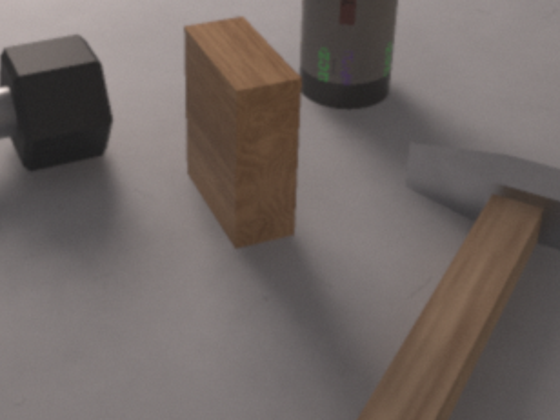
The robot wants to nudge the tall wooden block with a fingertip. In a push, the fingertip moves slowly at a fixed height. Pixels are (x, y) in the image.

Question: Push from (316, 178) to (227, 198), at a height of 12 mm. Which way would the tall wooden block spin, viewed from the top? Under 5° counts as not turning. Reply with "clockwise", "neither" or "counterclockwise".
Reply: clockwise
